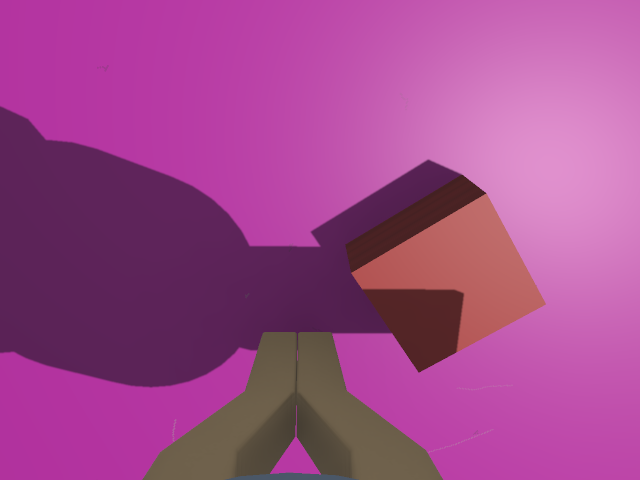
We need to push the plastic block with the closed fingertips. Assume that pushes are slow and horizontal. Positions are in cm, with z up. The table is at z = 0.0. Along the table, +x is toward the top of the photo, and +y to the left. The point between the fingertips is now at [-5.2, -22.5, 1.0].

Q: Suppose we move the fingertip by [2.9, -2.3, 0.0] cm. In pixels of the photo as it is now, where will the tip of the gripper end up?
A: [391, 250]

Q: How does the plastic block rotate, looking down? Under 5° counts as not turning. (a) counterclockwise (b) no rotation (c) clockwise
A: c
